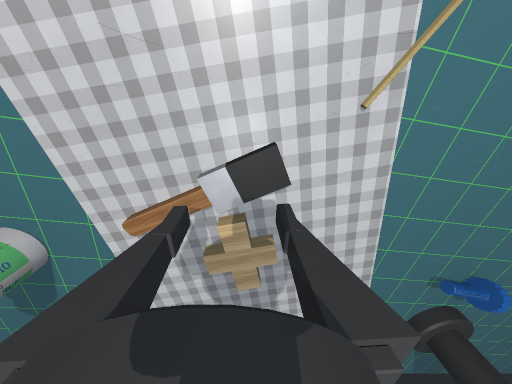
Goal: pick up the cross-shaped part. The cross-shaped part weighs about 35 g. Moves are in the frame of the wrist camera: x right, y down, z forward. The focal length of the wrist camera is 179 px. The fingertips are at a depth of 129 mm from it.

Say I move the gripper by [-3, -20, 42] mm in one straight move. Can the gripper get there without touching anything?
No

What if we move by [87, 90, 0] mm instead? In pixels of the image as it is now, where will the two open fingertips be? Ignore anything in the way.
[312, 341] and [395, 336]

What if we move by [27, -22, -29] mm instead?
[219, 183] and [329, 181]
